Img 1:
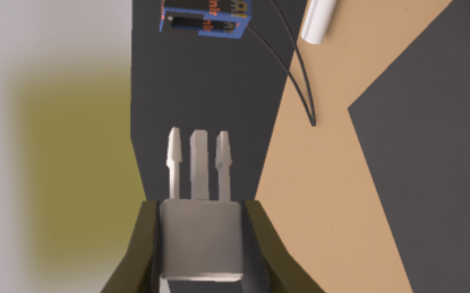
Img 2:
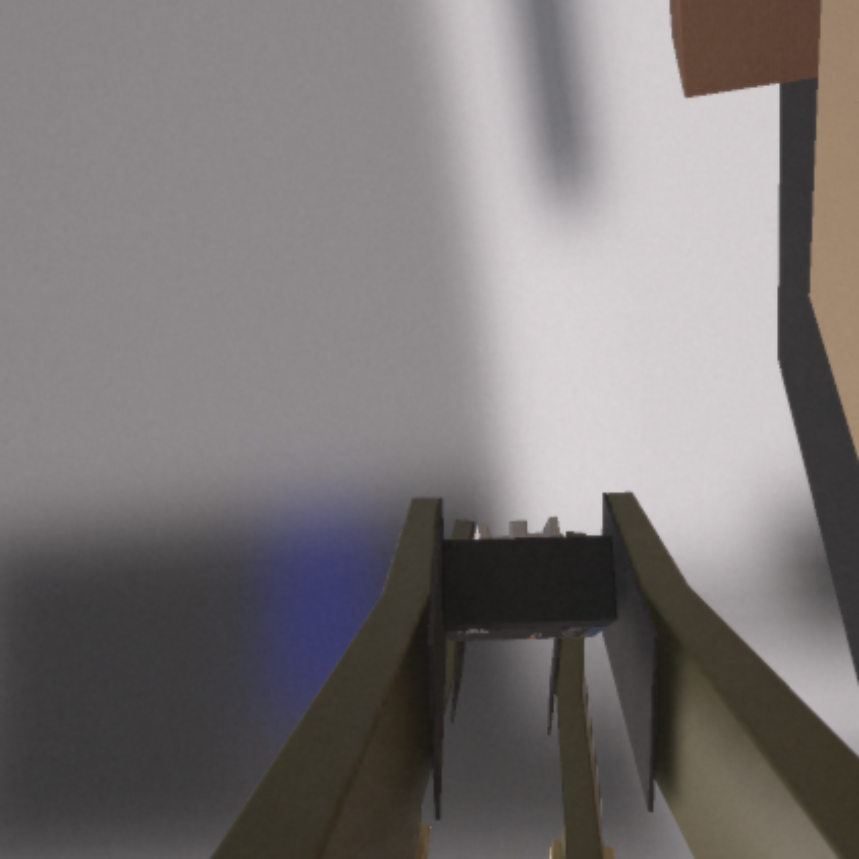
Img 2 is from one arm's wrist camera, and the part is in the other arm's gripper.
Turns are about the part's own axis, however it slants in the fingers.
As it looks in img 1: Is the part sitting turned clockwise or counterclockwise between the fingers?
clockwise

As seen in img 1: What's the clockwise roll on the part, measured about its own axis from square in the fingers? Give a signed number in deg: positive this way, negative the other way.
+11

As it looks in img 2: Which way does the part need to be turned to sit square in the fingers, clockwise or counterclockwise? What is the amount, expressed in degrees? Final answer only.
clockwise, 11°

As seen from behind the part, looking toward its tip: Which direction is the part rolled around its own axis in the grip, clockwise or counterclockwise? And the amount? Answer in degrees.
clockwise, 11°
